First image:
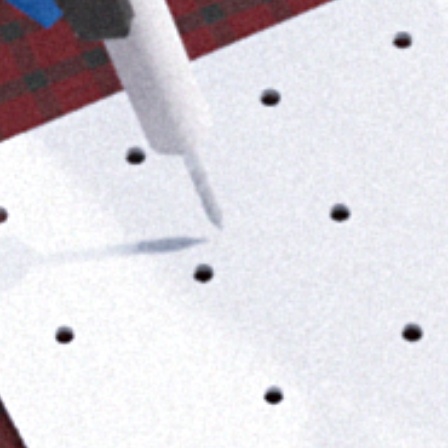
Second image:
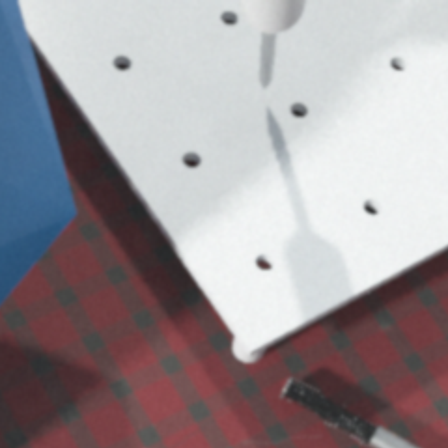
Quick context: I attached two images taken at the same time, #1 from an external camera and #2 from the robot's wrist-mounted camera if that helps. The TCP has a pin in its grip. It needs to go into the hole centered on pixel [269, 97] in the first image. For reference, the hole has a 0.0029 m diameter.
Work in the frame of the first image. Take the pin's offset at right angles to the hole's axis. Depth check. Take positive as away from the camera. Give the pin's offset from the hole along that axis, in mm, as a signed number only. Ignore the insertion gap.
-21
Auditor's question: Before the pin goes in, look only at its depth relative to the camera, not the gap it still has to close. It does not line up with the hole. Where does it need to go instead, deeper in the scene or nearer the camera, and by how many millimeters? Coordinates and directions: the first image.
Deeper in the scene, 21 mm
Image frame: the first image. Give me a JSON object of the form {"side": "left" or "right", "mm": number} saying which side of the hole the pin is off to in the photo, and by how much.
{"side": "left", "mm": 6}
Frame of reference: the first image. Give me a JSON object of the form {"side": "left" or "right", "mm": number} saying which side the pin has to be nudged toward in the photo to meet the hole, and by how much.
{"side": "right", "mm": 6}
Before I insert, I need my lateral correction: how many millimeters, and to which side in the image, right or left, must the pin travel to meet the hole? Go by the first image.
6 mm, right
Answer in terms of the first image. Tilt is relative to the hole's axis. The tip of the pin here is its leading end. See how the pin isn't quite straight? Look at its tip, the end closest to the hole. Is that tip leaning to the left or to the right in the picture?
Right
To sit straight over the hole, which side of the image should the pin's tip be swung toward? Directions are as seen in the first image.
Left
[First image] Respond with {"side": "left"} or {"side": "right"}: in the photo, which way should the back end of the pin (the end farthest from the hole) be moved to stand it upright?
{"side": "right"}
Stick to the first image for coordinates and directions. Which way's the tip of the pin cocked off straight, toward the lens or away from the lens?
Toward
